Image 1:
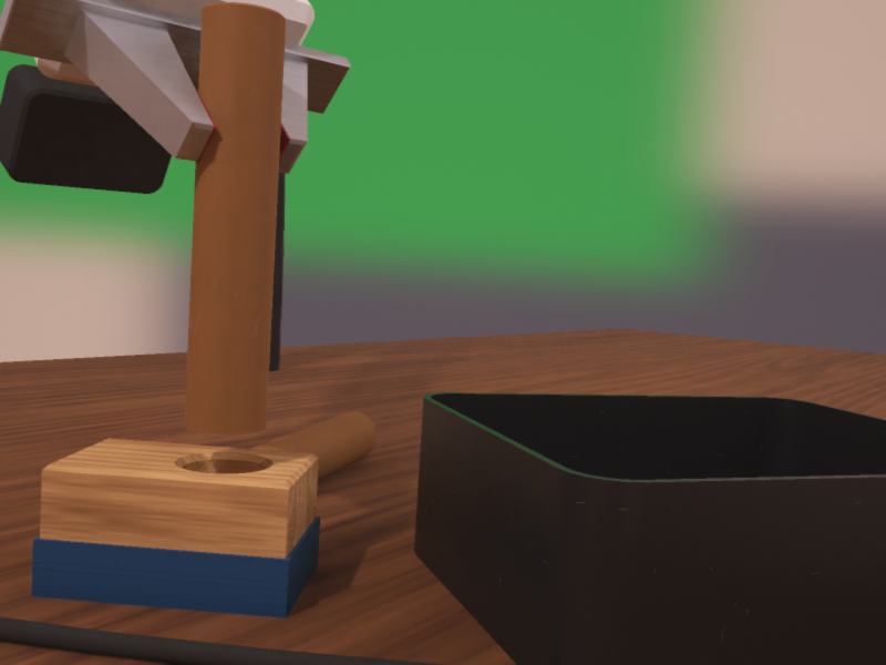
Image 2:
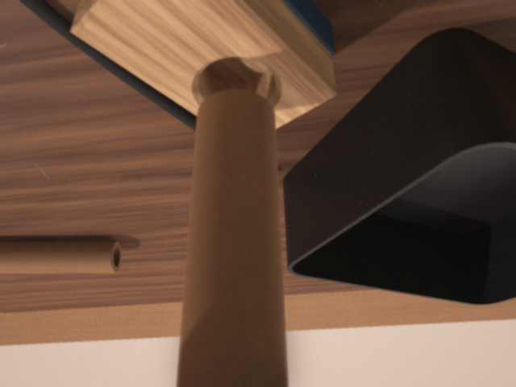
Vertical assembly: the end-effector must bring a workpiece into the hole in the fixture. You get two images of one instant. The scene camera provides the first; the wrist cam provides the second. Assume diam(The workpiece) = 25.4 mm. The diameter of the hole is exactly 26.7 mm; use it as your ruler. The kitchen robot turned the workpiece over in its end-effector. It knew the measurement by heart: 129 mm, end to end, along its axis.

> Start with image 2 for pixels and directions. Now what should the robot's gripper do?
It's lined up and straight, so slide it straight in.
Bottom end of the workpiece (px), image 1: (225, 426)
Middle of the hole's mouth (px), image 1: (224, 462)
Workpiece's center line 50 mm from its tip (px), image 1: (232, 269)
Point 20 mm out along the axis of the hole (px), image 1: (227, 400)
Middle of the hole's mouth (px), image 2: (237, 91)
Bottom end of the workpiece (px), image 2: (236, 117)
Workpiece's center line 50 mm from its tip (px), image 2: (234, 261)
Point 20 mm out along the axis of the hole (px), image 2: (236, 138)
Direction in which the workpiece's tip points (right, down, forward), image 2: [-0.02, -0.86, 0.52]
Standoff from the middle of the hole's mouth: 11.6 mm
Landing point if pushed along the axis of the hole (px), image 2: (236, 91)
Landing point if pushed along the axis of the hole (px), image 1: (224, 462)
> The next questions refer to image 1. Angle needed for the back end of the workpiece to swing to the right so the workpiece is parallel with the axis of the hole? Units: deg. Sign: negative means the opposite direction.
0
